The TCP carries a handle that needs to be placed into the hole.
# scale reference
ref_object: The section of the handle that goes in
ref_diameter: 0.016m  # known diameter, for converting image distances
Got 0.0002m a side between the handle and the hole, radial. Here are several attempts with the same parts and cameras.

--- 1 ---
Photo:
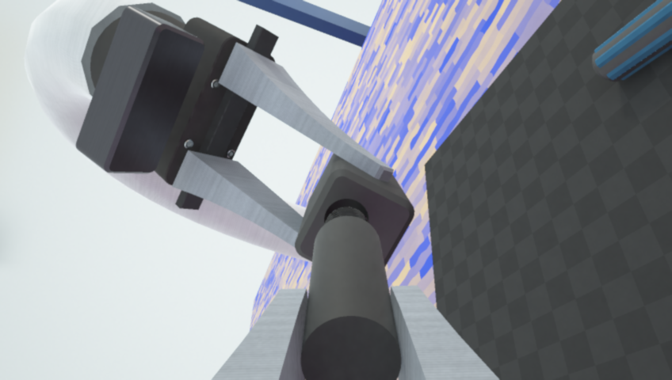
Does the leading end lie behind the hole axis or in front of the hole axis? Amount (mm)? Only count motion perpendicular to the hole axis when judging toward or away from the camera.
0.0 mm
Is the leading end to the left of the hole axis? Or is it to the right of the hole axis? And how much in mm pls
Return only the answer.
0.0 mm
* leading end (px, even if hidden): (346, 228)
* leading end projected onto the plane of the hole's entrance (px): (346, 220)
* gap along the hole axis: 9.6 mm

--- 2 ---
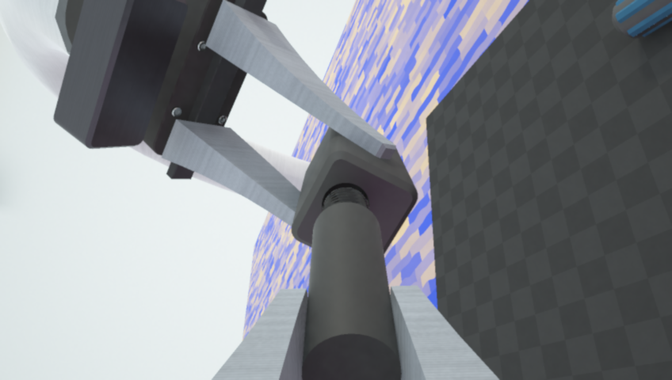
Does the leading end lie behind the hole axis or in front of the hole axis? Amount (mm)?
0.2 mm behind
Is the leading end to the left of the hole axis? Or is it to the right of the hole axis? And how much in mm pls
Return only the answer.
0.1 mm right
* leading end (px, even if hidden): (345, 208)
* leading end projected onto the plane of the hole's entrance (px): (345, 205)
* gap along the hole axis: 2.3 mm

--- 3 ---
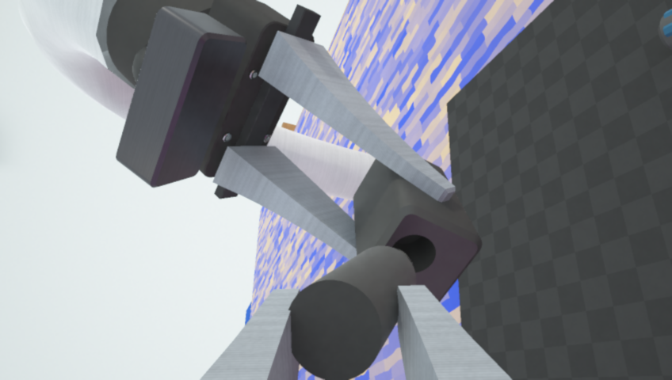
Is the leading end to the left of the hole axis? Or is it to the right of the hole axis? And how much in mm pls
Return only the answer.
8.6 mm left
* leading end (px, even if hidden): (391, 270)
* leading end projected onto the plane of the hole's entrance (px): (388, 256)
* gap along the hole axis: 8.3 mm

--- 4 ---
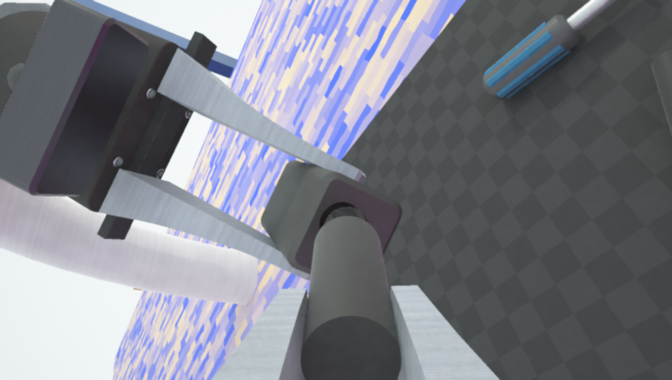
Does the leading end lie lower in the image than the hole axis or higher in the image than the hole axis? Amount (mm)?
0.0 mm
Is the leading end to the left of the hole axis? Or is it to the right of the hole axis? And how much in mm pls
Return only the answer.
0.0 mm
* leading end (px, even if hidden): (346, 228)
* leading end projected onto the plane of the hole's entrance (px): (341, 224)
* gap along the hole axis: 5.9 mm

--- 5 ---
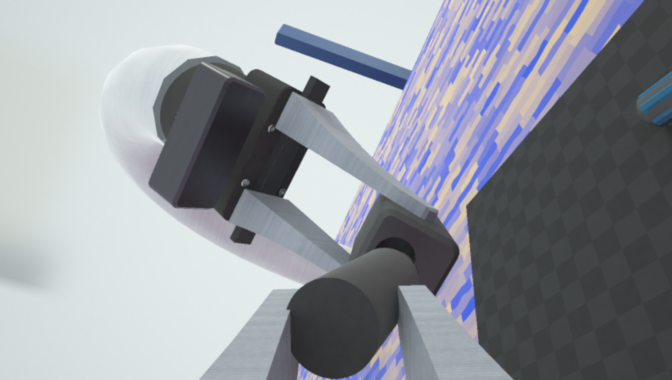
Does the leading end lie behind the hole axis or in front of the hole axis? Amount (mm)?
0.1 mm in front
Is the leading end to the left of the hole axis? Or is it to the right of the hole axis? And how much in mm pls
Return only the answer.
0.2 mm left
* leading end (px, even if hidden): (395, 273)
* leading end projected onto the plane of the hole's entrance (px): (393, 257)
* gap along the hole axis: 19.7 mm

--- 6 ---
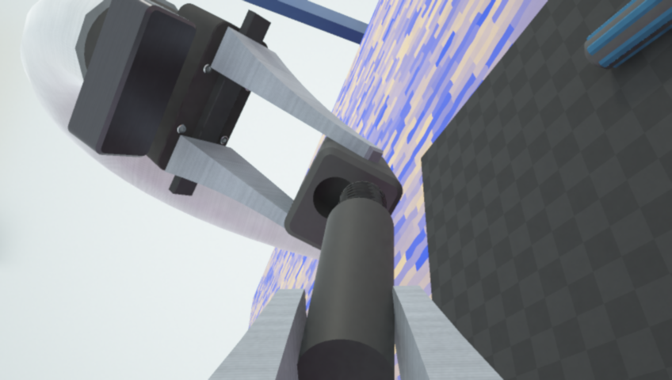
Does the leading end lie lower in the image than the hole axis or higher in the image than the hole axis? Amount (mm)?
2.2 mm higher
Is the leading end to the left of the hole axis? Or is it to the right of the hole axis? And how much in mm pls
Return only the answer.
9.5 mm right
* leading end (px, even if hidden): (362, 201)
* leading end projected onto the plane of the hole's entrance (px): (361, 193)
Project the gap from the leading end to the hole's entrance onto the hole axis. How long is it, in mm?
Hard to tell from nearly end-on: roughly 0 to 17 mm. A look from the side would settle it.

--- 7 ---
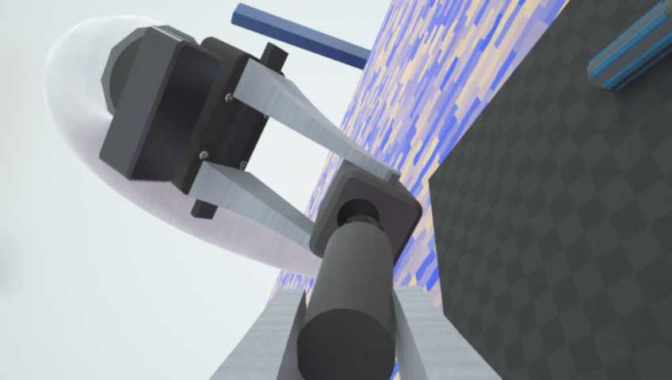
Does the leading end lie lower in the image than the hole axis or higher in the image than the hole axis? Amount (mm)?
1.9 mm lower
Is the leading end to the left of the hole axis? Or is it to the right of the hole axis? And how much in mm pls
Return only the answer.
0.6 mm right
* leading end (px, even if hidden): (361, 236)
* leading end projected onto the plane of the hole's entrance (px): (359, 224)
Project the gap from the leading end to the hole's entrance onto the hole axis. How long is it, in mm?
Hard to tell from nearly end-on: roughly 4 to 22 mm. A look from the side would settle it.

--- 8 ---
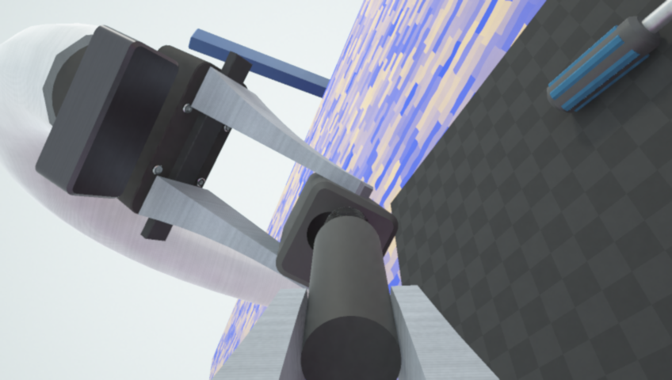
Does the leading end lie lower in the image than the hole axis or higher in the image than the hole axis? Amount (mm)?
3.1 mm higher
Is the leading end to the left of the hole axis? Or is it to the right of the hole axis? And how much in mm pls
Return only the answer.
5.5 mm right
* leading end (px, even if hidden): (346, 228)
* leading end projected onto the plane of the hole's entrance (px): (345, 225)
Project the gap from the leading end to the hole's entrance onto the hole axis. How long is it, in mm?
Hard to tell from nearly end-on: roughly 0 to 9 mm. A look from the side would settle it.
